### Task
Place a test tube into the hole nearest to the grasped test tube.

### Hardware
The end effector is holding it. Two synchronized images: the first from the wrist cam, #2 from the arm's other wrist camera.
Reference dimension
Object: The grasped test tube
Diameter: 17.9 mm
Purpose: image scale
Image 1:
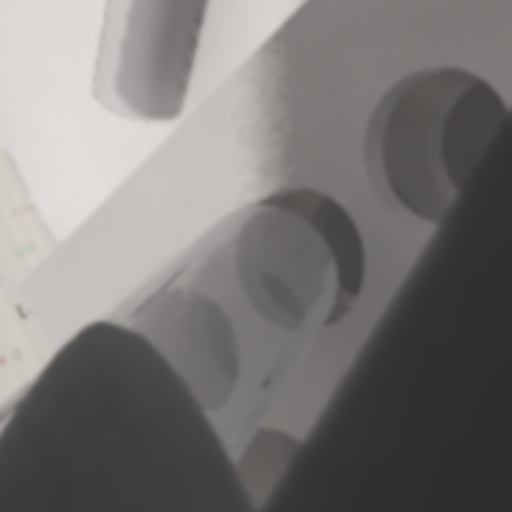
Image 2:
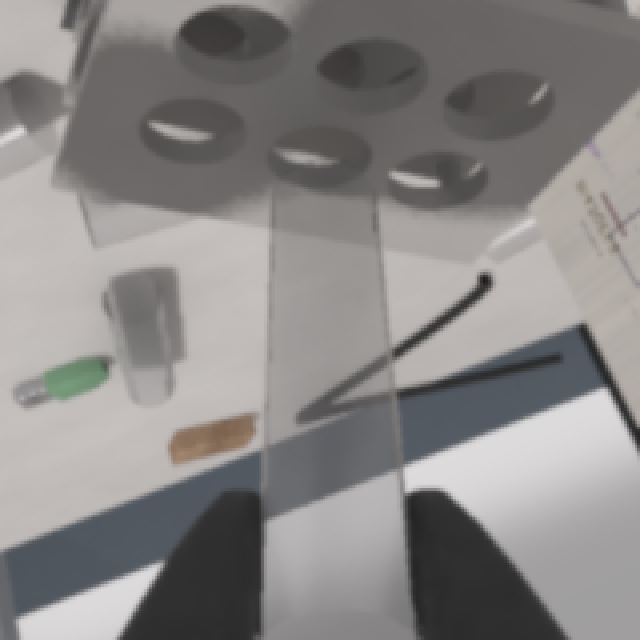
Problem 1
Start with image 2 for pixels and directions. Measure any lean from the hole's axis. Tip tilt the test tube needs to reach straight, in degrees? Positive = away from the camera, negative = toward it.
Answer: -18°

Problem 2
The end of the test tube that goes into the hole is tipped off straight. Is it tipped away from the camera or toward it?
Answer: away

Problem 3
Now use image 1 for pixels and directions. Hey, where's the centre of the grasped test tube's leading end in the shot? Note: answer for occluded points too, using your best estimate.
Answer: (266, 275)

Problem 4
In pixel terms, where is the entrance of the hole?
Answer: (298, 260)

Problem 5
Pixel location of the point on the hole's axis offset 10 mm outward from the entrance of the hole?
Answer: (259, 270)

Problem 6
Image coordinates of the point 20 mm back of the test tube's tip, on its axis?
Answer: (221, 328)

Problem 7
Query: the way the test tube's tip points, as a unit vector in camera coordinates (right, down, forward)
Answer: [0.30, -0.36, 0.88]

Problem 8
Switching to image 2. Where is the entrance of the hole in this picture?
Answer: (319, 158)

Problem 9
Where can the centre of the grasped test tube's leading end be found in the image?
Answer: (323, 197)

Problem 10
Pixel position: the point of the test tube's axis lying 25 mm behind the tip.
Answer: (327, 300)

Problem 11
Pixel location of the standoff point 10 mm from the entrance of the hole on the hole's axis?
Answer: (321, 205)

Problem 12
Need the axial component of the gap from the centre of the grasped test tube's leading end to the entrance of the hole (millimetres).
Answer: 9

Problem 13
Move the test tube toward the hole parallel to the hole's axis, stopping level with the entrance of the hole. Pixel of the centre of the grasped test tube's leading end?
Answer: (322, 155)

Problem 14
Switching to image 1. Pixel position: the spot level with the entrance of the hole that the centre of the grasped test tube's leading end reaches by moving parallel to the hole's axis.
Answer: (301, 267)
